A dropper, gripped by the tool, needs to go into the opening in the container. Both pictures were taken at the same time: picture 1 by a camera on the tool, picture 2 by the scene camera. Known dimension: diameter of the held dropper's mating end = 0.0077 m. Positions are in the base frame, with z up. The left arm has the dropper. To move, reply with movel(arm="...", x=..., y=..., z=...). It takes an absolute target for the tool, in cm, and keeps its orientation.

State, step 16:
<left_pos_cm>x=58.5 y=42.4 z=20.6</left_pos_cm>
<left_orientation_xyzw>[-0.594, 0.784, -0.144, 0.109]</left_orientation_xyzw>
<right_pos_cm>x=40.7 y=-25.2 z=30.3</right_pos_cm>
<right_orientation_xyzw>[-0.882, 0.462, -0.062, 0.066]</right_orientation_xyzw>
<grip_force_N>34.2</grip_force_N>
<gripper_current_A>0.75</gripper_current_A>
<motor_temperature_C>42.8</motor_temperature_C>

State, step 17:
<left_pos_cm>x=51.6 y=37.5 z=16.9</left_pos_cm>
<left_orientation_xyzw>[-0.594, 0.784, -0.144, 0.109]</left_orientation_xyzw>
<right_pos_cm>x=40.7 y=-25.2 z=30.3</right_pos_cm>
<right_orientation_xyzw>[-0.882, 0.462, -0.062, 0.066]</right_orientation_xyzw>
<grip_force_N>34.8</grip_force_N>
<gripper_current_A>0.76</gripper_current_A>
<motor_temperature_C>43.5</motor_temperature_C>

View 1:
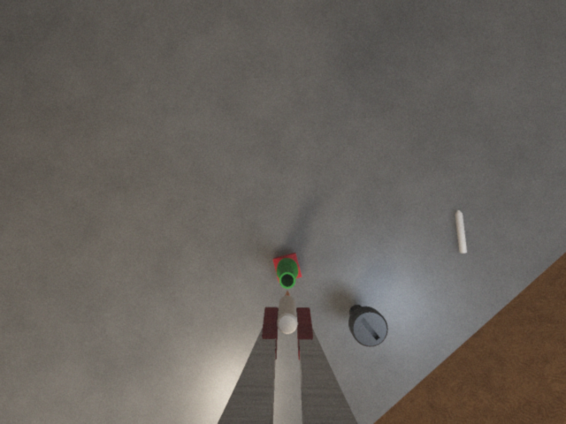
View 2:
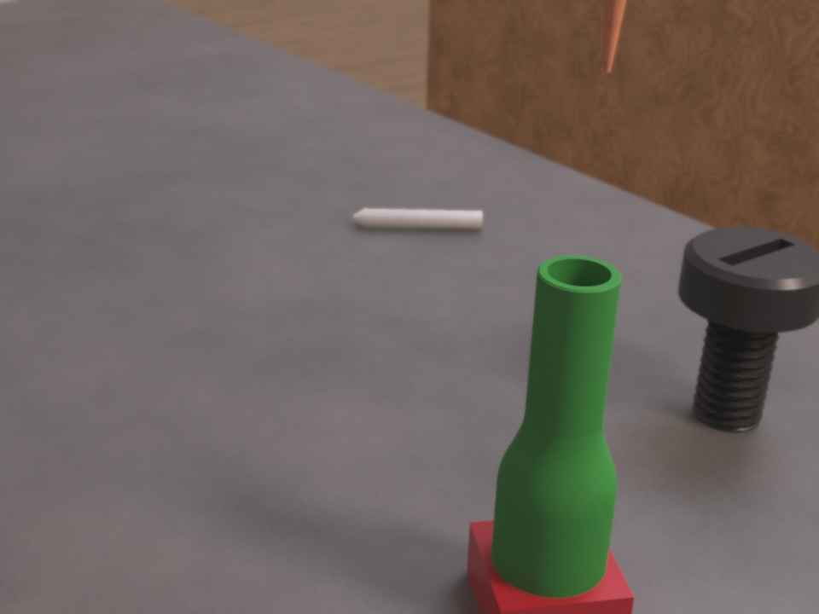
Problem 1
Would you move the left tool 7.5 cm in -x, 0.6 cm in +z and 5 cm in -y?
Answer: movel(arm="left", x=44.1, y=32.5, z=17.5)
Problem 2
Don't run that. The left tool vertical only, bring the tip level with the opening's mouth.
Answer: movel(arm="left", x=51.6, y=37.5, z=13.1)
